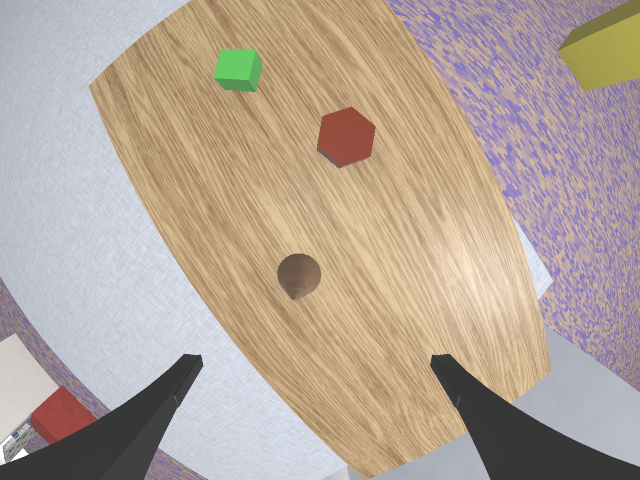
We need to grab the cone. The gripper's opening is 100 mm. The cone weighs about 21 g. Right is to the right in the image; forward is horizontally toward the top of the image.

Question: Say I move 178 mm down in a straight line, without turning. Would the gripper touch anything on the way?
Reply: Yes.
